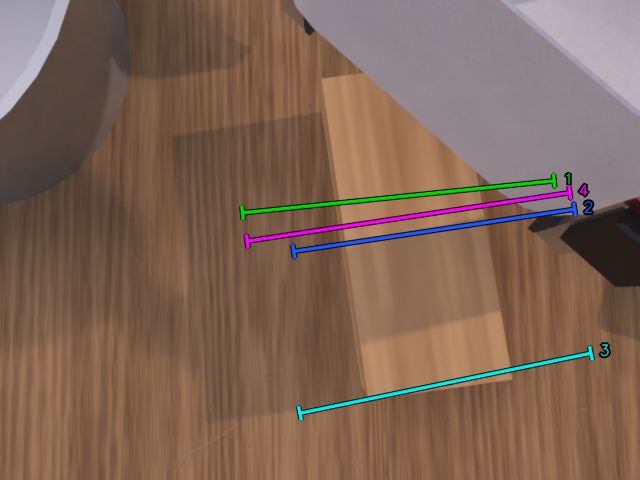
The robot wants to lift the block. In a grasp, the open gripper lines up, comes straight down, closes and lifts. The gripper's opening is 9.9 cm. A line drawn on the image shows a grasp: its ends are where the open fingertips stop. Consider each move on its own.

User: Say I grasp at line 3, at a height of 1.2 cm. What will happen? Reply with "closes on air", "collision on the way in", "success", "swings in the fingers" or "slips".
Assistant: success

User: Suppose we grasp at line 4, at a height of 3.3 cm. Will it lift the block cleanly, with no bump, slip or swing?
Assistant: No.
